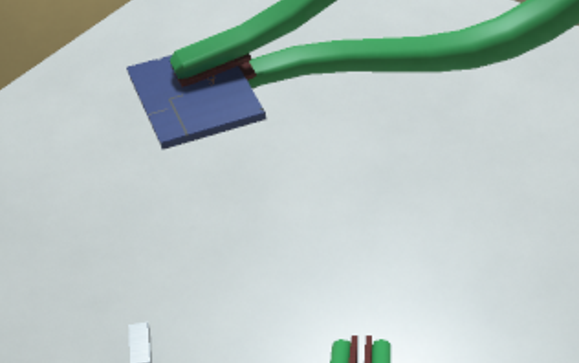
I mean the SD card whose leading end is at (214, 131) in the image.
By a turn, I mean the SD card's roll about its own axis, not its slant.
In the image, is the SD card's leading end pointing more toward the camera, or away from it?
toward
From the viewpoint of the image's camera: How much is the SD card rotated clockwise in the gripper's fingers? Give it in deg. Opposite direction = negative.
6
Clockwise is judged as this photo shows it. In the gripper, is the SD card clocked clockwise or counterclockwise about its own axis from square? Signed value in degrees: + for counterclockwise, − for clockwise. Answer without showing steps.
-6
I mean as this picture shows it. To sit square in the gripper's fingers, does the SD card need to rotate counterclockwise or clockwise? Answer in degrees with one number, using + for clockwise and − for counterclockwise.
-6
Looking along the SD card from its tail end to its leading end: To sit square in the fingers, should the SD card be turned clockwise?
yes
